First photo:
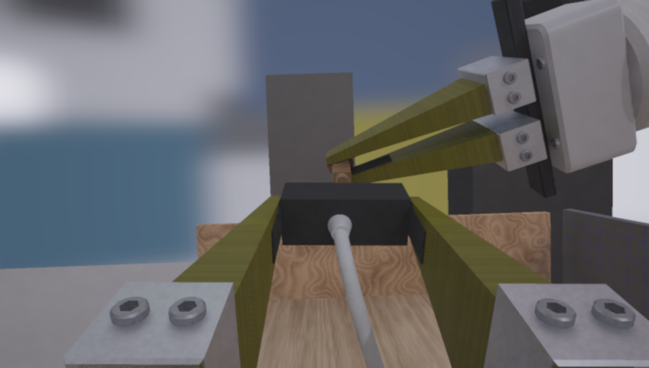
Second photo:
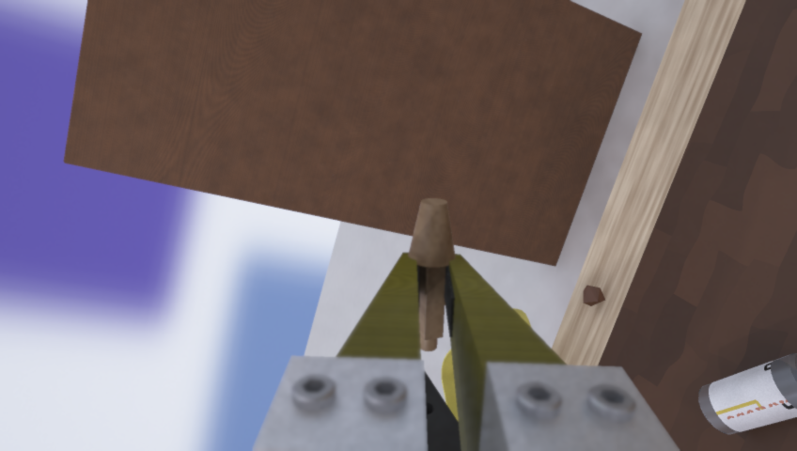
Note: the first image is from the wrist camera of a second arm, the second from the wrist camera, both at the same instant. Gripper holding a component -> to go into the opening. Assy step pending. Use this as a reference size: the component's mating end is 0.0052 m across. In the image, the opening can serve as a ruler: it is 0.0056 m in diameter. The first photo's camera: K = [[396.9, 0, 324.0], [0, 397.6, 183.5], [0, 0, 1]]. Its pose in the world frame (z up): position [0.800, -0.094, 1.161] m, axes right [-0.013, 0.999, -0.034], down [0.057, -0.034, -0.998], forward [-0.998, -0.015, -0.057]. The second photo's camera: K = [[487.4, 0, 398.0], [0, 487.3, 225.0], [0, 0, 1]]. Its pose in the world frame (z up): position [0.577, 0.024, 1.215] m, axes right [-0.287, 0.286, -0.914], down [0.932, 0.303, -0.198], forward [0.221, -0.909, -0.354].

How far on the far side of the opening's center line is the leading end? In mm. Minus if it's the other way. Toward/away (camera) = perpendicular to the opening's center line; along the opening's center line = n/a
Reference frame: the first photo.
-0.7
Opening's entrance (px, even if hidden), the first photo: [338, 206]
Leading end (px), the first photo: [342, 182]
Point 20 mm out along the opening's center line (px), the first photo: [336, 187]
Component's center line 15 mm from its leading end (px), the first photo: [341, 171]
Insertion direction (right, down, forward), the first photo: [0.00, 0.33, -0.94]
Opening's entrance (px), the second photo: [424, 408]
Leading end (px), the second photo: [427, 346]
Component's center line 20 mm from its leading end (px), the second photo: [430, 282]
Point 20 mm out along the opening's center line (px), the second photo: [427, 350]
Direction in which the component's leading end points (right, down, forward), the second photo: [-0.02, 0.95, 0.31]
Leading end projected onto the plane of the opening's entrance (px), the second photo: [424, 414]
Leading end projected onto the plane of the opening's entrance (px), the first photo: [345, 203]
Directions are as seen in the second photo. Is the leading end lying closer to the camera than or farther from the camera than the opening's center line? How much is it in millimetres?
2.6 mm closer
